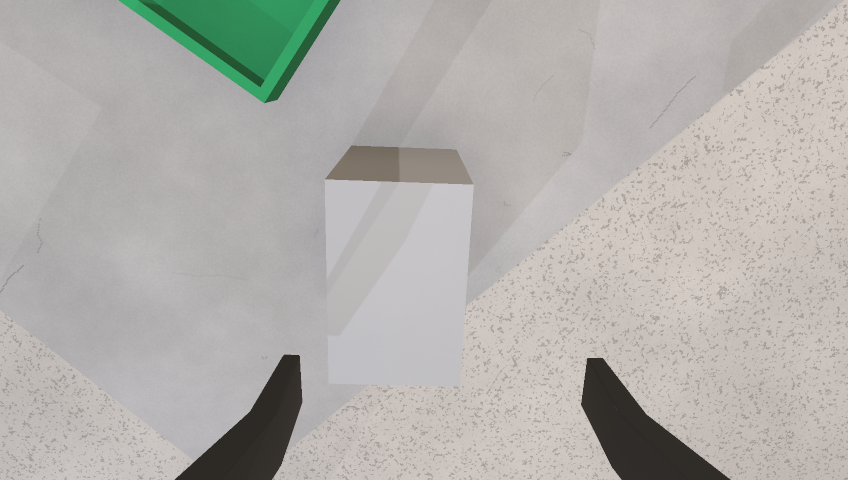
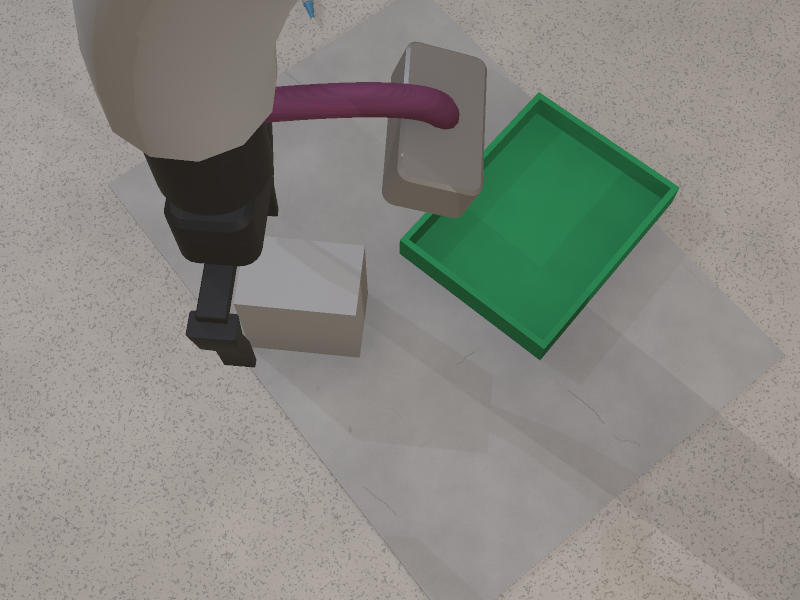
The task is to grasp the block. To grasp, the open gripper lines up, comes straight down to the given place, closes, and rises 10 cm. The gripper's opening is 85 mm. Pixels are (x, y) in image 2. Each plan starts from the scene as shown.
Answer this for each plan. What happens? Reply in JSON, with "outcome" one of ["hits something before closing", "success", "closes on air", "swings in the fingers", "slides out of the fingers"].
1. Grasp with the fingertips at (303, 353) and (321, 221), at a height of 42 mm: {"outcome": "success"}
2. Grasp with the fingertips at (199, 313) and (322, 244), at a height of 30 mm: {"outcome": "slides out of the fingers"}
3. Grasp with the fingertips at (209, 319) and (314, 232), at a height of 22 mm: {"outcome": "slides out of the fingers"}
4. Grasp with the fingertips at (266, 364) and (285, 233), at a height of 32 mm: {"outcome": "success"}
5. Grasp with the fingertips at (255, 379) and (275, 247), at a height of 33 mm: {"outcome": "success"}
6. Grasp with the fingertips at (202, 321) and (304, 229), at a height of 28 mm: {"outcome": "slides out of the fingers"}
